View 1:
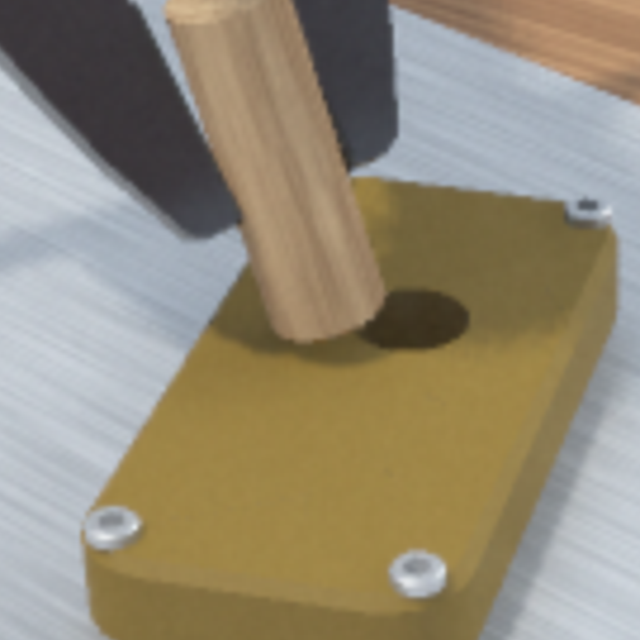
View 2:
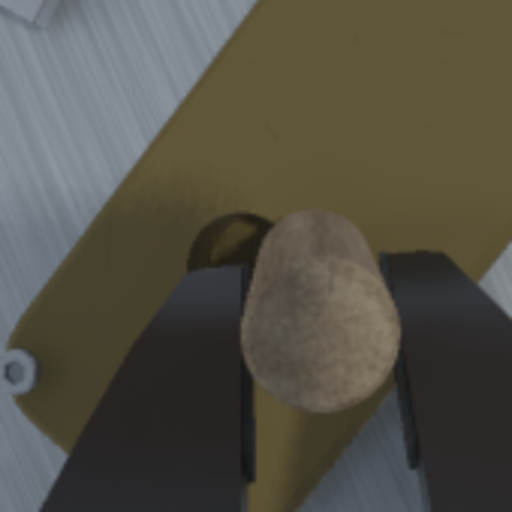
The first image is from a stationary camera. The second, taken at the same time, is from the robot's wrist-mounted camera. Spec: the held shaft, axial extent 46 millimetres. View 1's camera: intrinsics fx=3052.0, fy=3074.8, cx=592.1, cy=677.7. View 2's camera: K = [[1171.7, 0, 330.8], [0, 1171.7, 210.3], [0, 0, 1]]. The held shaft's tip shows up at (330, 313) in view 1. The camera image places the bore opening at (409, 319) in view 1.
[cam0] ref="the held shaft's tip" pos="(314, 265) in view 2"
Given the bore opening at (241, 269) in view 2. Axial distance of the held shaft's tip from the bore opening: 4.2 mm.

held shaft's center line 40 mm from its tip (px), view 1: (237, 35)
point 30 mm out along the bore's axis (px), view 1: (404, 115)
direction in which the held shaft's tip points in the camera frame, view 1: [0.24, 0.78, 0.58]
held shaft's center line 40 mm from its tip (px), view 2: (319, 323)
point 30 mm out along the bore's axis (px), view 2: (171, 274)
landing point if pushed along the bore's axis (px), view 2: (320, 264)
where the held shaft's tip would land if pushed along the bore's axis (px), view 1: (331, 340)
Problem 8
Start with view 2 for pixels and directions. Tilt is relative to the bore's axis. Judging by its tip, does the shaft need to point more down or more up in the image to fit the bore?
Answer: down
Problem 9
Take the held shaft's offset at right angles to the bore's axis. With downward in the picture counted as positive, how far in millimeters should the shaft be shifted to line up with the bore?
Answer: +0.6 mm
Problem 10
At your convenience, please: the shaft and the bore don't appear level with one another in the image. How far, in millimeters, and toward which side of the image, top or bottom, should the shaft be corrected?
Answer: Toward the bottom, 0.6 mm
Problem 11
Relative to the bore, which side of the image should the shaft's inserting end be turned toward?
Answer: Right
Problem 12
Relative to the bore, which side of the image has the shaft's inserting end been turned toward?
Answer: Left
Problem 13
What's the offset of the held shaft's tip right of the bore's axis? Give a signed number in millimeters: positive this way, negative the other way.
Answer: 11.4
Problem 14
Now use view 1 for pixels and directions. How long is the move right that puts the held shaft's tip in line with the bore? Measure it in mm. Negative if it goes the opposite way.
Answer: 10.5
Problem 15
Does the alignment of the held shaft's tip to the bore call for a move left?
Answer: no
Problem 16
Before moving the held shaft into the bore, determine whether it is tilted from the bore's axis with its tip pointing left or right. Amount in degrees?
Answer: right, 14°
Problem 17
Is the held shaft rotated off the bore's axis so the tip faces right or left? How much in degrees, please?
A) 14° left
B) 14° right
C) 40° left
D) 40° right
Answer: B
